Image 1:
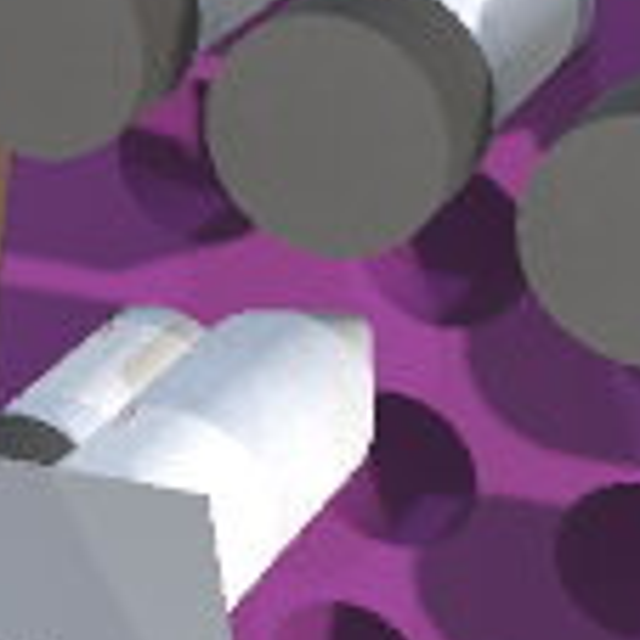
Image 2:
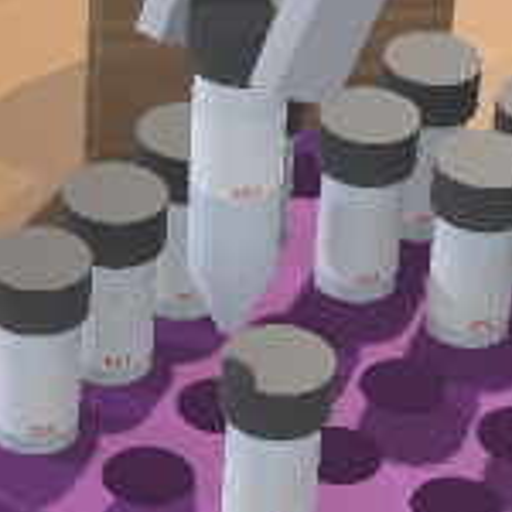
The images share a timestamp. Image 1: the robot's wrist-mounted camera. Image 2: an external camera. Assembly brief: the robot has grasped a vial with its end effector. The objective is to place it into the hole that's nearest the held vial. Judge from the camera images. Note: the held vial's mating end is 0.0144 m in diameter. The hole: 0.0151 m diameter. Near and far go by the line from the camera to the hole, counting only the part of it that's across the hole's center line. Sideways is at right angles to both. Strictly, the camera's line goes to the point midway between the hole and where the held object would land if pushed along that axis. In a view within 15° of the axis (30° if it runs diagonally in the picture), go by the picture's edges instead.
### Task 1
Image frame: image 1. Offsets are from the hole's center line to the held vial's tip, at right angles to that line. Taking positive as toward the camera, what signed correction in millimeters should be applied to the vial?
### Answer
+1 mm
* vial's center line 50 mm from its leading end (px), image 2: (241, 65)
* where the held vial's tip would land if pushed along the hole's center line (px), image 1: (430, 250)
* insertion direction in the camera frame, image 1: [0.49, -0.38, 0.78]
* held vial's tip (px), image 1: (349, 333)
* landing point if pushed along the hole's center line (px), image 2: (223, 410)
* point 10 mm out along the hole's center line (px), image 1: (396, 291)
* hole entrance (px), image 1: (442, 244)
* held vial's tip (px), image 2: (228, 327)
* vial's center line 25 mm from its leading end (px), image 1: (206, 474)
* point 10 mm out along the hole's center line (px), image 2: (224, 357)
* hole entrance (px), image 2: (221, 405)
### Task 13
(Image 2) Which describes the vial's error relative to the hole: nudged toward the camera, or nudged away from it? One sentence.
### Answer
It's nudged toward the camera.
